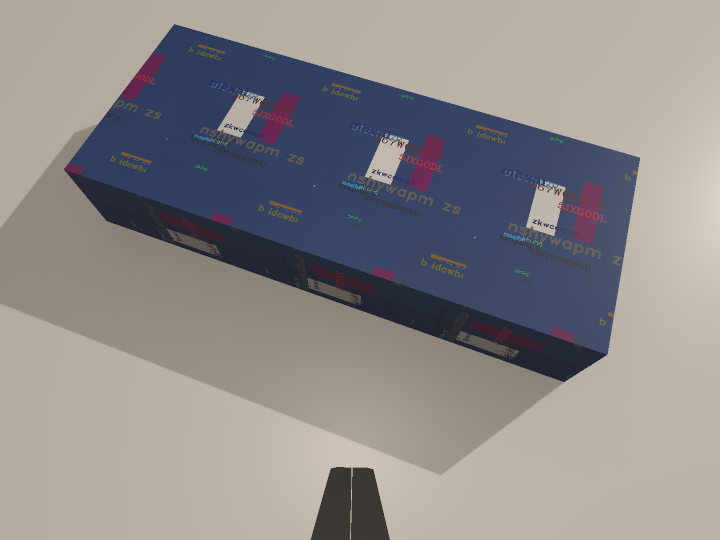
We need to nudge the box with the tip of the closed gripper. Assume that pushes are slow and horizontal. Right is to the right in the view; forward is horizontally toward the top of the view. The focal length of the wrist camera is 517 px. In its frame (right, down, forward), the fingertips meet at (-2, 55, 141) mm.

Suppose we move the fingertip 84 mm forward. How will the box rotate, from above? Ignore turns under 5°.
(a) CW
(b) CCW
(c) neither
c
